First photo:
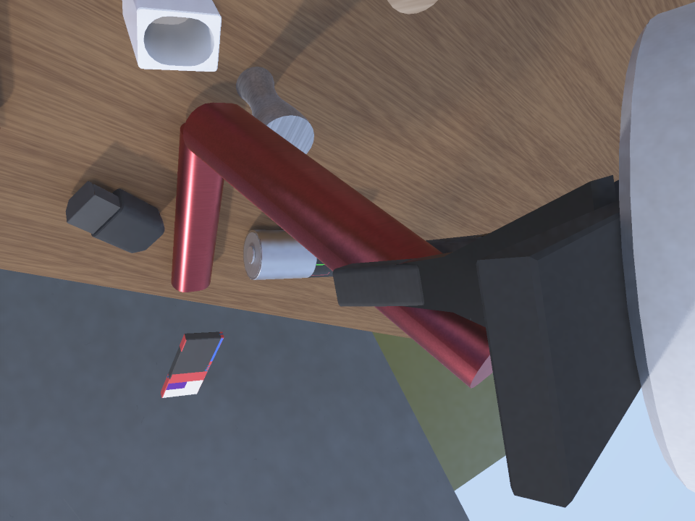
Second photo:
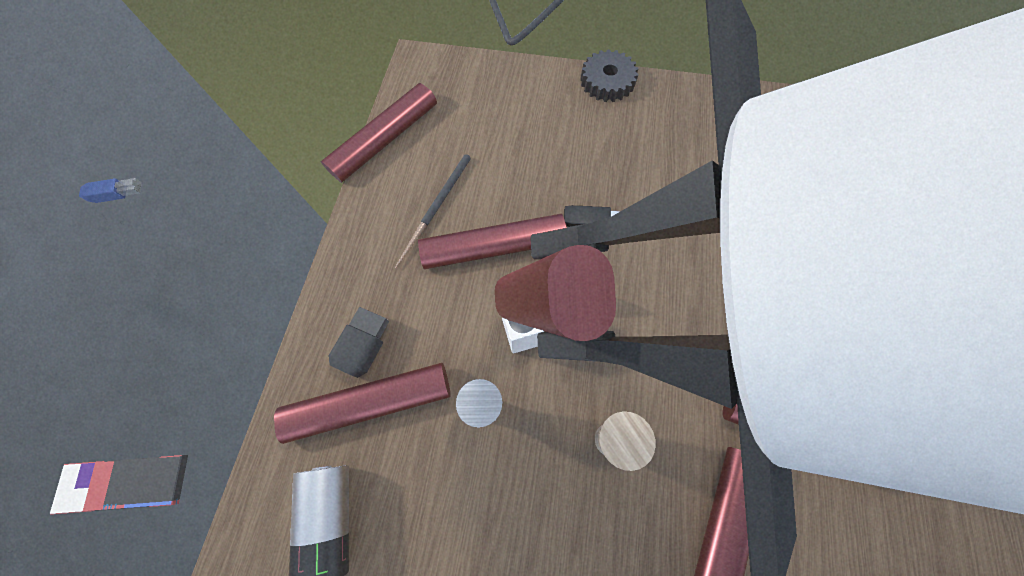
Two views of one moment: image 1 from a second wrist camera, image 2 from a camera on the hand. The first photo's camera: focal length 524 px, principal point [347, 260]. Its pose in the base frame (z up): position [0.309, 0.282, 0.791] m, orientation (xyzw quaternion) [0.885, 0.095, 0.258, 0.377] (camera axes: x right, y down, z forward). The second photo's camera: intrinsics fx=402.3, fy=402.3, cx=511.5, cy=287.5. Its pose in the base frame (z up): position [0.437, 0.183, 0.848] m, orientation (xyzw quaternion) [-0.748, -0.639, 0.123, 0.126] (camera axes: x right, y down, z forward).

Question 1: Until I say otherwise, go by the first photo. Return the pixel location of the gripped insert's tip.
[216, 128]

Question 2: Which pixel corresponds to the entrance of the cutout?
[180, 42]

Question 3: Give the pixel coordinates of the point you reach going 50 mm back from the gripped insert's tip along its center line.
[314, 205]

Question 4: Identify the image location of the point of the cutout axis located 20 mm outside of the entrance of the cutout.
[191, 68]

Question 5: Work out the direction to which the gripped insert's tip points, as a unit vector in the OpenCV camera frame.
[-0.69, -0.57, 0.45]

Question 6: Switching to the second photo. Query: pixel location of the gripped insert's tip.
[511, 297]

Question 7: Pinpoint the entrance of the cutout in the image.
[521, 314]

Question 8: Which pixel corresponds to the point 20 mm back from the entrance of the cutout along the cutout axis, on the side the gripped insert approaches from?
[521, 305]

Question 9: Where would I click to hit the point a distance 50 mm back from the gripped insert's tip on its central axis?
[530, 296]

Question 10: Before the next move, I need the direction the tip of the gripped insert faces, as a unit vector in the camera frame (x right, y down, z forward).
[-0.16, 0.03, 0.99]

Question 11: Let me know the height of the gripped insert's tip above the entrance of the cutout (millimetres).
48.3 mm

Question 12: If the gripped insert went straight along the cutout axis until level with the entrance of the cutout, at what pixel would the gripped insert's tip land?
[513, 321]

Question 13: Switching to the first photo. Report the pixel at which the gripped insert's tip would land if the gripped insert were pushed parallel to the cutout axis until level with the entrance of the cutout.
[186, 58]

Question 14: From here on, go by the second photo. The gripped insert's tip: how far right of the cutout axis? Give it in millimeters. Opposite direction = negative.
-5.5

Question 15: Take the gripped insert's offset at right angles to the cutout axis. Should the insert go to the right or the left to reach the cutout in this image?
The right

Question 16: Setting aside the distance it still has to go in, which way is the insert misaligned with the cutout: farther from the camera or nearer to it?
Nearer

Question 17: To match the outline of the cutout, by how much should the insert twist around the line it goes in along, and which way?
Anticlockwise, 11°.

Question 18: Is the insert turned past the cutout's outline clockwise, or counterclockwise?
clockwise

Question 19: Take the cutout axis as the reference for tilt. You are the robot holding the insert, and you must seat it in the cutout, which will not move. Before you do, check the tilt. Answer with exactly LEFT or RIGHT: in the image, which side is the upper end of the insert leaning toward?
RIGHT

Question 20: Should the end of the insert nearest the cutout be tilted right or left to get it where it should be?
right

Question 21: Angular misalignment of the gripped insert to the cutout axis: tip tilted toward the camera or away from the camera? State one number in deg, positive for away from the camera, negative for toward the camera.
19

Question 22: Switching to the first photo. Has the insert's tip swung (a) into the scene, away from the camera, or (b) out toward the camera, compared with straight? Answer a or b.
b

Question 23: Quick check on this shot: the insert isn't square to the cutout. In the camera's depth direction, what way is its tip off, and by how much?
Toward the camera, 4°
